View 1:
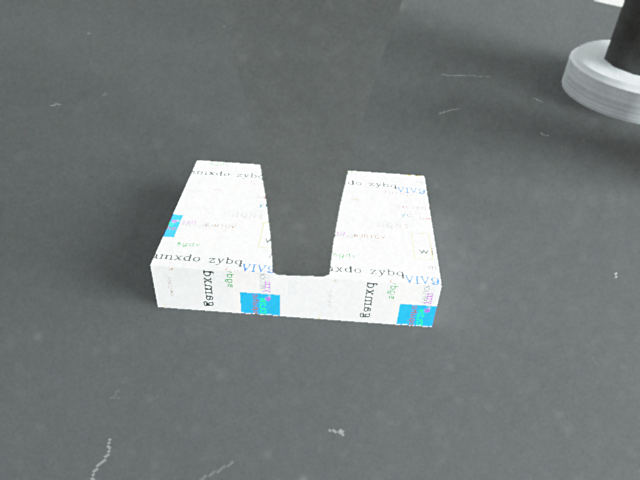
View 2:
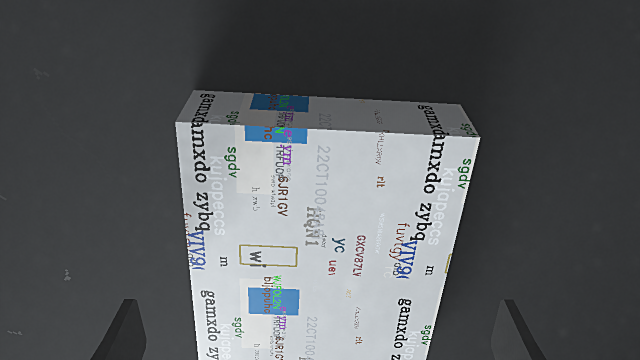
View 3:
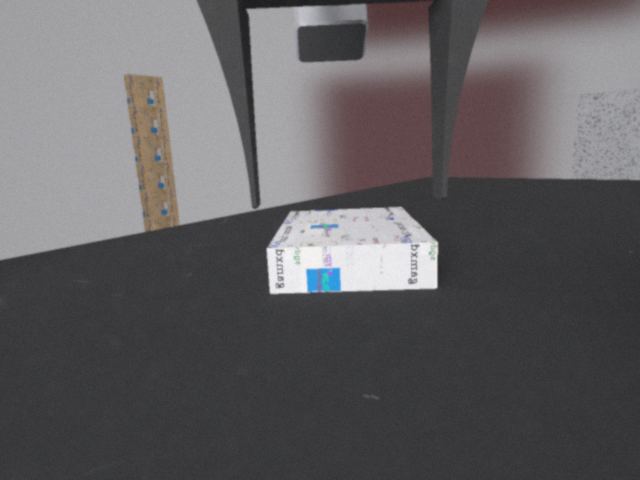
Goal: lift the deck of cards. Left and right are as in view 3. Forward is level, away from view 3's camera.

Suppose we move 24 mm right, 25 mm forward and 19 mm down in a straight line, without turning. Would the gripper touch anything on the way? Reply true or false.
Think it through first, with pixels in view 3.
Path of the gripper's tip: (348, 202) to (390, 228)
Height above the table: 29 mm to 10 mm
After 22 mm, a finger hits the deck of cards at (285, 224).
Answer: true
